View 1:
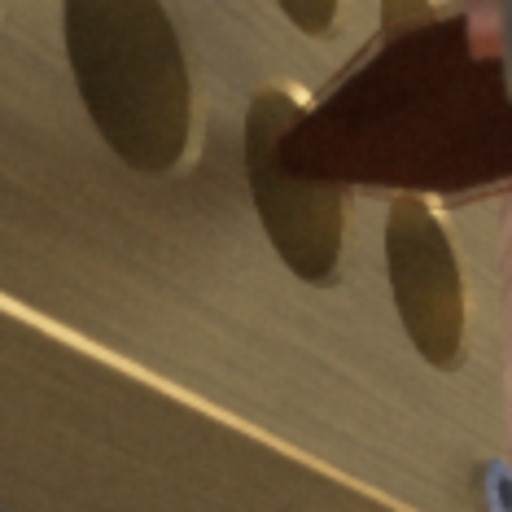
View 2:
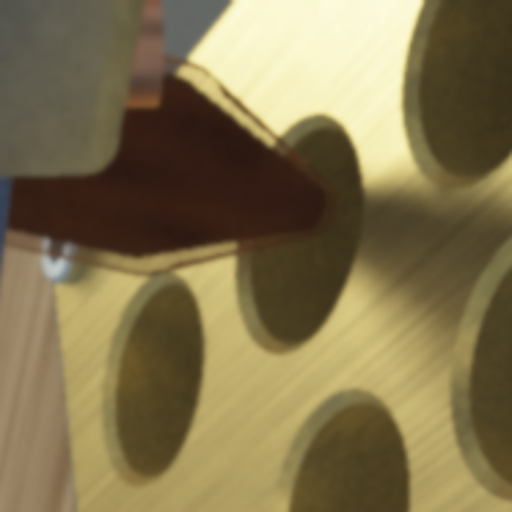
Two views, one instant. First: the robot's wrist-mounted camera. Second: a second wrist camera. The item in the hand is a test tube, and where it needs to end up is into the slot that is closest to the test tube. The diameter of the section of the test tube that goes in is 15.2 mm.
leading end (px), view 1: (280, 159)
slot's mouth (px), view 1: (302, 182)
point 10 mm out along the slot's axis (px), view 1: (409, 156)
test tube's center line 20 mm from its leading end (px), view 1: (490, 95)
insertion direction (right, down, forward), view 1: [-0.92, 0.15, 0.36]
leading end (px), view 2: (321, 209)
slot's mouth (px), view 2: (296, 234)
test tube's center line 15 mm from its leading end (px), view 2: (148, 166)
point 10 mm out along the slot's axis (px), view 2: (177, 214)
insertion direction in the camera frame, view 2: [0.94, 0.09, 0.34]
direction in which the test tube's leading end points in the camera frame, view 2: [0.90, 0.12, 0.42]
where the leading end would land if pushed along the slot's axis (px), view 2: (325, 210)
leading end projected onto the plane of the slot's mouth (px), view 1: (277, 160)
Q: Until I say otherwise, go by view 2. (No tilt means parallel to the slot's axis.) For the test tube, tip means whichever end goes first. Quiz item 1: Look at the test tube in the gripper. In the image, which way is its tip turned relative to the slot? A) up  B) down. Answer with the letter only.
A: B
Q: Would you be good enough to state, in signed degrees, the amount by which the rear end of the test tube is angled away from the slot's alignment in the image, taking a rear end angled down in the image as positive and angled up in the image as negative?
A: -3°
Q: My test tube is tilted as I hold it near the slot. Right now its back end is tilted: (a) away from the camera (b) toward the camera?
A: b
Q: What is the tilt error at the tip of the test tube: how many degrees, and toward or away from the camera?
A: 4° away from the camera
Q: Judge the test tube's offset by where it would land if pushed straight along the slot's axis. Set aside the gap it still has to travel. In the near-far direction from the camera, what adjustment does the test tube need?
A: Move it farther from the camera.
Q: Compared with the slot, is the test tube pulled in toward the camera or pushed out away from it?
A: Pulled in
